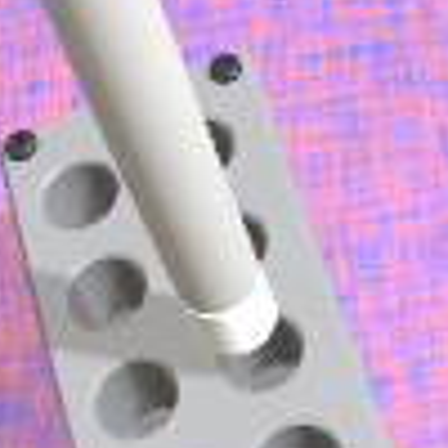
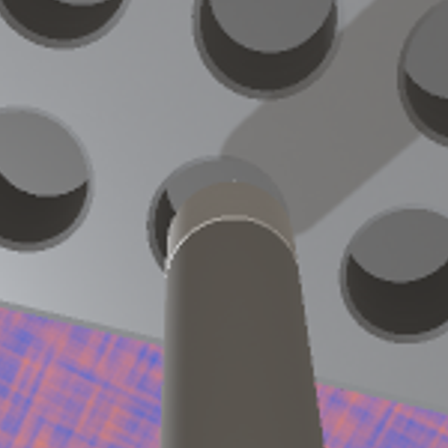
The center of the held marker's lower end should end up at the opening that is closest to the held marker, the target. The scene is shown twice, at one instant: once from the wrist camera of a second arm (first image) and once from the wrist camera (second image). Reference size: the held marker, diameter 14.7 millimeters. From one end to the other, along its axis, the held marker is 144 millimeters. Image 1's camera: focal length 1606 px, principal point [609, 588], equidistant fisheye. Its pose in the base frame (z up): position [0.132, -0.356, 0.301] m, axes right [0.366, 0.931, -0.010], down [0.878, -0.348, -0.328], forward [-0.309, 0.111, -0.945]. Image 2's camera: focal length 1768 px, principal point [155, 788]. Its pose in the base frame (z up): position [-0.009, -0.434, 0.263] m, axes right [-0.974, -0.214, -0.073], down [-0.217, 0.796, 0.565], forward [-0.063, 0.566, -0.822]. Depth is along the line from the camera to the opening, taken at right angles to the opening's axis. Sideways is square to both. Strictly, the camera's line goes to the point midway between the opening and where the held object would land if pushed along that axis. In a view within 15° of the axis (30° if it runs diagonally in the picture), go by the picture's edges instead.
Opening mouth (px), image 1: [257, 350]
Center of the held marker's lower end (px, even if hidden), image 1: [237, 322]
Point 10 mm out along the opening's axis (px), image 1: [246, 323]
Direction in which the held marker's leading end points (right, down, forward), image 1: [0.03, 0.38, 0.93]
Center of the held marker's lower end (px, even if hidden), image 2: [230, 243]
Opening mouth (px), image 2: [218, 228]
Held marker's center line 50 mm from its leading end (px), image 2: [240, 419]
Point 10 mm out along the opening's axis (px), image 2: [214, 254]
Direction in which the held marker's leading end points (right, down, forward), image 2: [0.02, -0.58, 0.82]
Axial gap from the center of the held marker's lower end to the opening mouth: 9 mm
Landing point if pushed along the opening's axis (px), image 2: [233, 219]
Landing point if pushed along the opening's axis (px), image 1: [248, 346]
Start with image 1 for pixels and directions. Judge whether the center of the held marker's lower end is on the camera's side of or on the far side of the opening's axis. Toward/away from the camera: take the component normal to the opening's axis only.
Far side
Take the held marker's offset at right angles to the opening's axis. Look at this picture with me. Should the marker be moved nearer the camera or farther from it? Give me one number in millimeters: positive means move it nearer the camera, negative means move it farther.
+2 mm
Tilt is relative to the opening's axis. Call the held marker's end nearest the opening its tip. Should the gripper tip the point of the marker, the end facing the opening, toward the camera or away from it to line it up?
Away from it
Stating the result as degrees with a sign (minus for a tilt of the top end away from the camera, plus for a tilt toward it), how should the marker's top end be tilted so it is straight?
+3°
